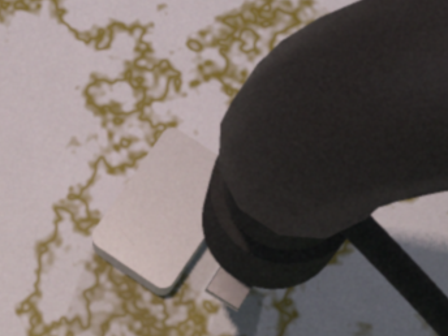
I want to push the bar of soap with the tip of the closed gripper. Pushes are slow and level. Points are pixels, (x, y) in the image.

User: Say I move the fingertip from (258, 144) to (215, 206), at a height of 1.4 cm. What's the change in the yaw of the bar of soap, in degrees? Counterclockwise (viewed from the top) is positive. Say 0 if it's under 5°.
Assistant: -13
